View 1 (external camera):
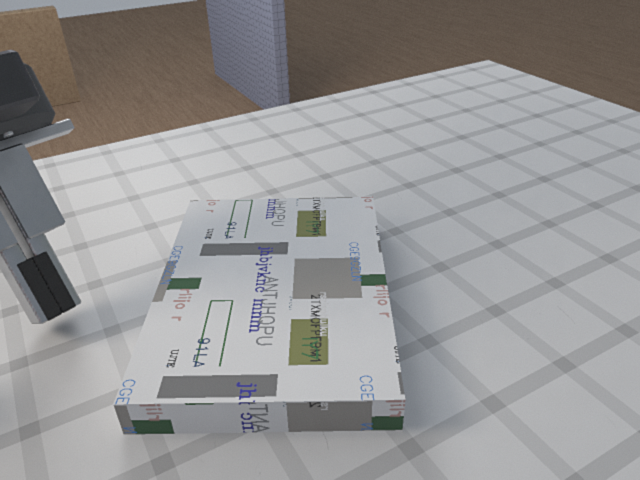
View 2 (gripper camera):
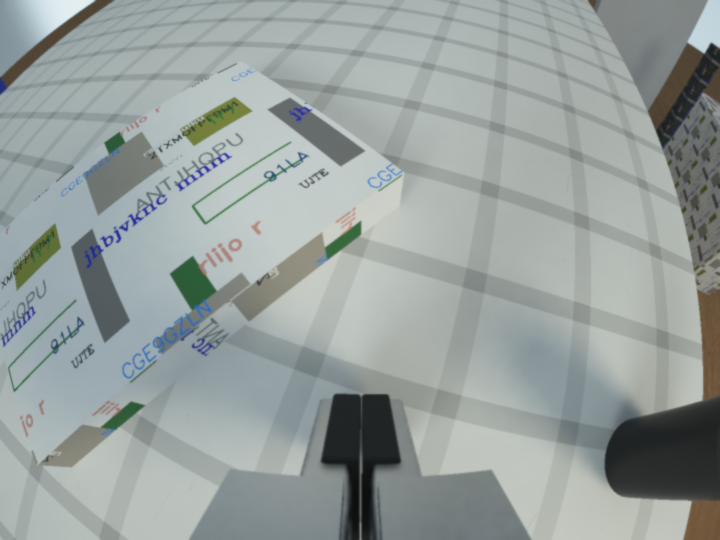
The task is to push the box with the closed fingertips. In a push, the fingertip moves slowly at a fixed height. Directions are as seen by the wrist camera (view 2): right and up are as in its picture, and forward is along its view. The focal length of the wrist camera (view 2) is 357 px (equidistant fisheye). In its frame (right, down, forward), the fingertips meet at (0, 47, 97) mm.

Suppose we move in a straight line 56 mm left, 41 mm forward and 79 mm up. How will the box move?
It slides, and turns counterclockwise by about 25° (seen from above).
